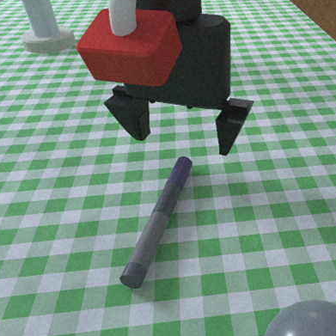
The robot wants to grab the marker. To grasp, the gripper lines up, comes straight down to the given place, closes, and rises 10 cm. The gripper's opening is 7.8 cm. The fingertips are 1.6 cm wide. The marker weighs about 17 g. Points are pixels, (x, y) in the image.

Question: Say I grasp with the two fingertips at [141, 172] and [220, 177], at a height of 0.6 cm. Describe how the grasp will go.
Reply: It's held firmly, and lifts cleanly.
